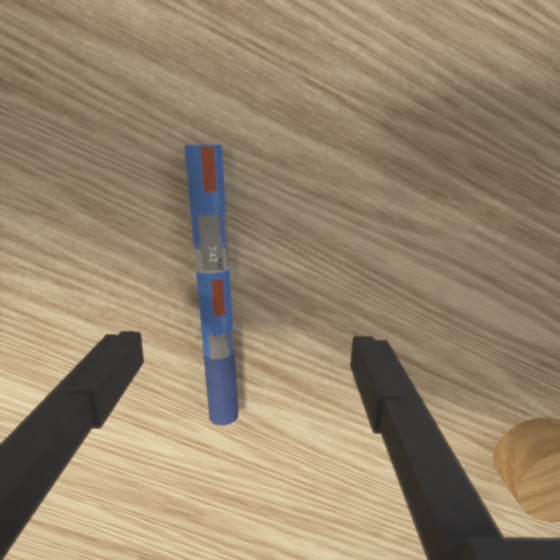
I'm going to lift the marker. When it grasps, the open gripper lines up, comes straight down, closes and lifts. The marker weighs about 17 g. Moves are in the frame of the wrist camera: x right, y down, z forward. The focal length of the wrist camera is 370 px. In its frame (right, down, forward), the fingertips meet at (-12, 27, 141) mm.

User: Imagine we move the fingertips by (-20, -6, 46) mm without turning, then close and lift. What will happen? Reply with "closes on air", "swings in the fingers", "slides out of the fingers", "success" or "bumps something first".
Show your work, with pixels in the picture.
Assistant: Open fingertips: (137, 319) and (294, 323)
Their height above the table: 7 mm
Way in: clear.
The fingers overlap it by 9 mm from their tips.
Width at the pads: 15 mm
Once gripped, the pads press on it head-on.
Weight: about 17 g
Center of mass: (214, 297), 13 mm horizontally from the middle of where it's gripped
The pads can hold that.
Answer: success

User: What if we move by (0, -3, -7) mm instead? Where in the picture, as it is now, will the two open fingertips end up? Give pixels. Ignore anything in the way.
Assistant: (136, 341) and (354, 345)

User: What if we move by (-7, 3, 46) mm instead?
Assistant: (162, 337) and (318, 340)
